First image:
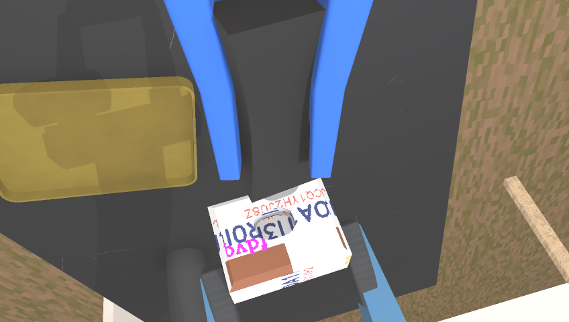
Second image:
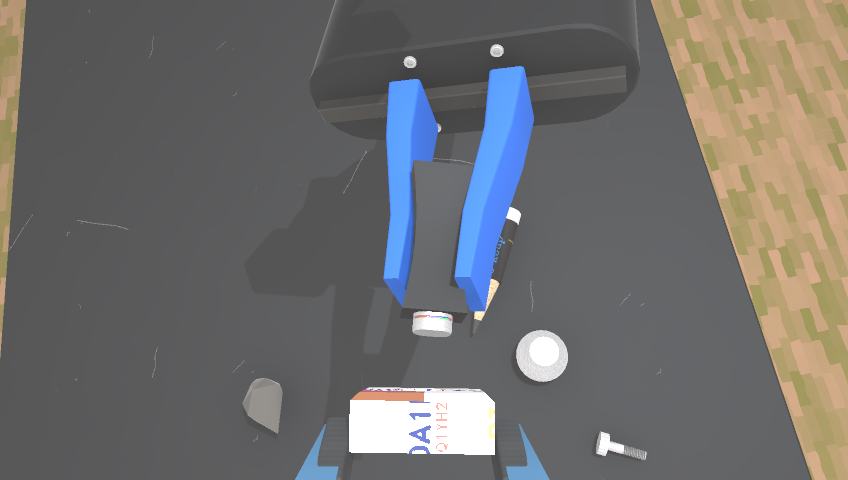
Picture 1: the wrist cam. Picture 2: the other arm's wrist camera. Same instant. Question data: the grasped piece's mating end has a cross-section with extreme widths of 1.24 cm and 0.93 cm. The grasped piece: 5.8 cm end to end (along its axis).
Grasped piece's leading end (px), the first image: [277, 186]
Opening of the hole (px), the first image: [274, 223]
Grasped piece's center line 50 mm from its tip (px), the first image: [267, 39]
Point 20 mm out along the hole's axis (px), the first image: [272, 195]
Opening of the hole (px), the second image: [422, 389]
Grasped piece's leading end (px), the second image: [431, 333]
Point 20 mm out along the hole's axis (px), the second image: [423, 323]
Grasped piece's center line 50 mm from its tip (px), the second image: [440, 191]
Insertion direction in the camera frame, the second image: [-0.01, 0.98, -0.19]
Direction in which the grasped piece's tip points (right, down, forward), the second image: [-0.06, 0.93, -0.37]
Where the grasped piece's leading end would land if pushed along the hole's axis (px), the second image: [431, 389]
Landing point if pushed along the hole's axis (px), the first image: [279, 210]
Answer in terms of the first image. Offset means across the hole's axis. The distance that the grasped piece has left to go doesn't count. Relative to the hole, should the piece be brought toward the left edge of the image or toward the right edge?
It should be brought toward the left edge.
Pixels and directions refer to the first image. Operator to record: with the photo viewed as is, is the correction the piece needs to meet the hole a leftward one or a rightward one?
Leftward
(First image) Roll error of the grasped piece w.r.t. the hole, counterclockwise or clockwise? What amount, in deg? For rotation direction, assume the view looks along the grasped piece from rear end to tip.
Counterclockwise, 7°
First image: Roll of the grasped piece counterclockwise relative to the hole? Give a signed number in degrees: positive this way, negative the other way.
+7
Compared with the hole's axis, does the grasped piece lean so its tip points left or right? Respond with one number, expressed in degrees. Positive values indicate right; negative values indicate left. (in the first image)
0
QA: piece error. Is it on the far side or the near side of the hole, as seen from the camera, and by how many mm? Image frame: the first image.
Far side, 4 mm
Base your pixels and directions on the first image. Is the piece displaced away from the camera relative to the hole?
Yes
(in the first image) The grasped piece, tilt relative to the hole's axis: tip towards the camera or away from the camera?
Towards
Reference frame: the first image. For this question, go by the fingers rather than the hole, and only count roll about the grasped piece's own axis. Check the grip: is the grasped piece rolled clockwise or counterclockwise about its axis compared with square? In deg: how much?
Counterclockwise, 23°
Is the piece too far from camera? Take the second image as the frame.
Yes
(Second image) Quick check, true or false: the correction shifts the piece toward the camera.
True
